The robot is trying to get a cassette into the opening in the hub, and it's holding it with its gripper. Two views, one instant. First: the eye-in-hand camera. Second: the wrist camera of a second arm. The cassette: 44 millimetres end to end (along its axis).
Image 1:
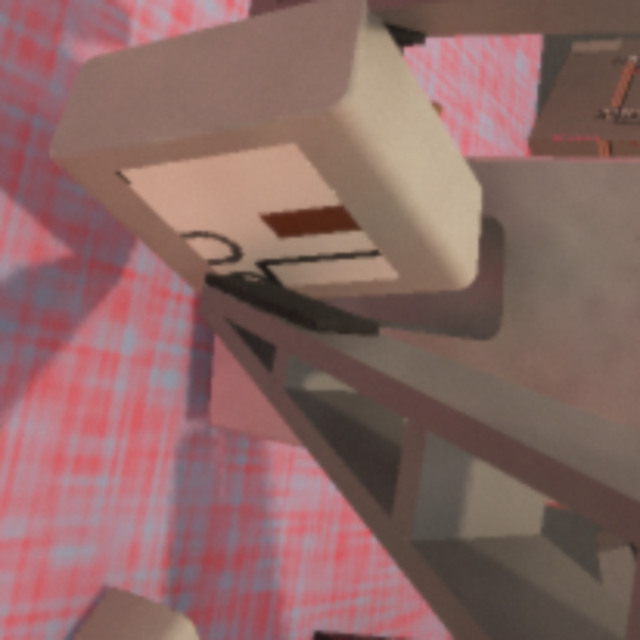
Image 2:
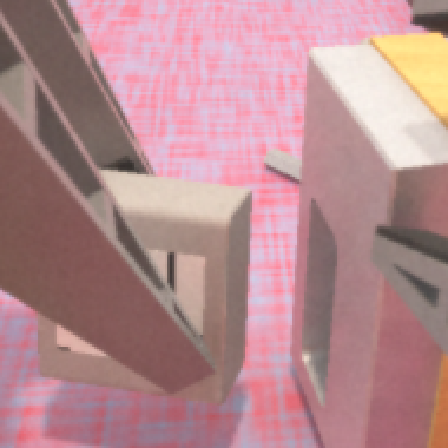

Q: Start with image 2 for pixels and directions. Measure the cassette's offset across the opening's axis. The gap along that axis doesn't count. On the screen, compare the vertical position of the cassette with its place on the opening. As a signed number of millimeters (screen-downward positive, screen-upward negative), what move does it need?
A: +5 mm

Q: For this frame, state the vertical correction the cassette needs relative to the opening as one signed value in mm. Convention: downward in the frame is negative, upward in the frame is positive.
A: -5 mm

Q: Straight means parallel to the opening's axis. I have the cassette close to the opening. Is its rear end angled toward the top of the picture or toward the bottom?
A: Top

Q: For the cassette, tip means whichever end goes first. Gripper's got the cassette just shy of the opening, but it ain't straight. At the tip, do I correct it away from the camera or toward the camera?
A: Away

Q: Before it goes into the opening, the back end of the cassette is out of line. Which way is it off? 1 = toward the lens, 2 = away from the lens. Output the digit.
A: 2
